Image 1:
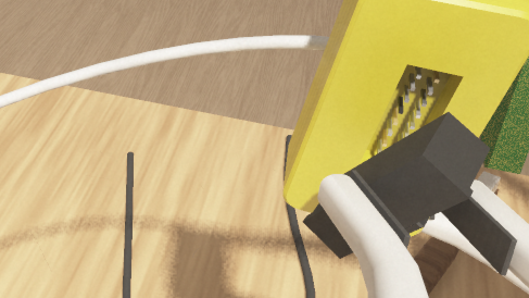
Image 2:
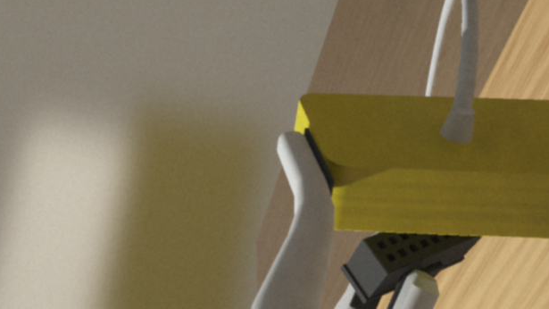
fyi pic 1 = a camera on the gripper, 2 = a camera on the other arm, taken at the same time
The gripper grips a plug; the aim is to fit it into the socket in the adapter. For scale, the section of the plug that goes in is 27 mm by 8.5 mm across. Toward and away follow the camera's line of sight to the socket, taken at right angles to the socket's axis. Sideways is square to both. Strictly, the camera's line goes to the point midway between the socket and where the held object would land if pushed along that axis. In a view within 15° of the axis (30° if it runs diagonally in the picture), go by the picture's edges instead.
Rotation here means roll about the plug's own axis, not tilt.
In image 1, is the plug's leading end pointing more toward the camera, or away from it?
Away

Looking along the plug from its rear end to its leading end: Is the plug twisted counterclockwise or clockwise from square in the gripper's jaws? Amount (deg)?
Clockwise, 25 degrees

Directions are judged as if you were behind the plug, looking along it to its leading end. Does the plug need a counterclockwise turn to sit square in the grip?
Yes

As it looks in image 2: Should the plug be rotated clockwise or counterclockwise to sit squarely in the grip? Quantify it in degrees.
Clockwise, 25 degrees

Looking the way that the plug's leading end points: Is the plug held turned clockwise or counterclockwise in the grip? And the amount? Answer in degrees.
Clockwise, 25 degrees
